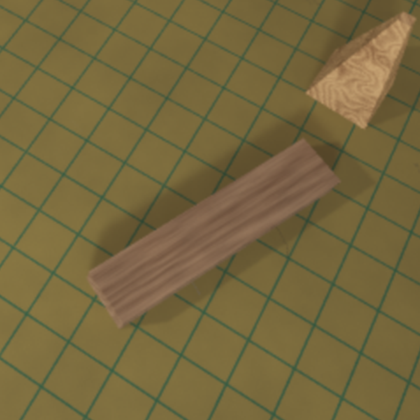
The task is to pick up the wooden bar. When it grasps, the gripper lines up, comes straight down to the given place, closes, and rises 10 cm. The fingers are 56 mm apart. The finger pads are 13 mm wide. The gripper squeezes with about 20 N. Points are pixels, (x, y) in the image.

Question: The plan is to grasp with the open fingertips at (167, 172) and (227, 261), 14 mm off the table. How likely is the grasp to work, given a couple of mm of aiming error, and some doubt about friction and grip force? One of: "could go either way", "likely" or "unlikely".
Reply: could go either way
